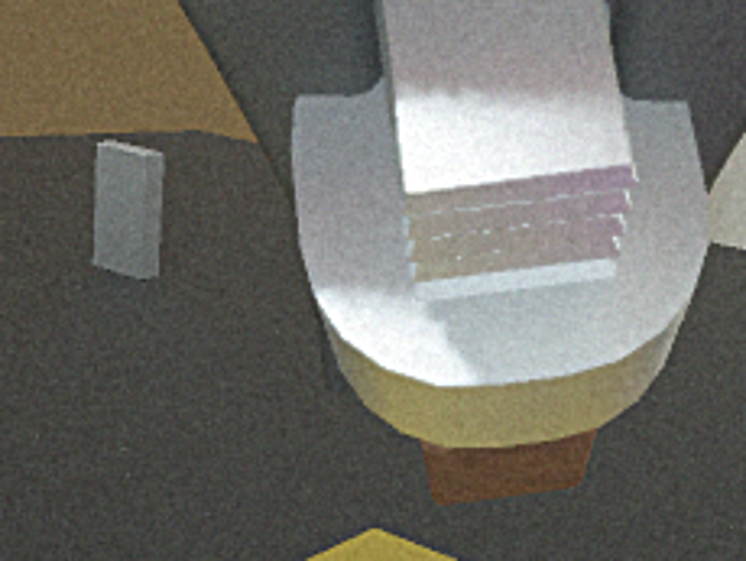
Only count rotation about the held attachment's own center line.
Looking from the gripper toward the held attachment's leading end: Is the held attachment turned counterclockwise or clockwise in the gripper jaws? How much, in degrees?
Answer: 9° counterclockwise
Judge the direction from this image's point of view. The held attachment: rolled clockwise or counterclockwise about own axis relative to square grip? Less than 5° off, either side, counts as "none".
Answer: counterclockwise
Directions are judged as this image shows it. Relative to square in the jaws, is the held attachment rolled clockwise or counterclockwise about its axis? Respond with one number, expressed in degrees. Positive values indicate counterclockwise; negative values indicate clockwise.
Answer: +9
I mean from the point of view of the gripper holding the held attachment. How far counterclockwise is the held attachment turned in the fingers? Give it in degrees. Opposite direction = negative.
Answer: +9
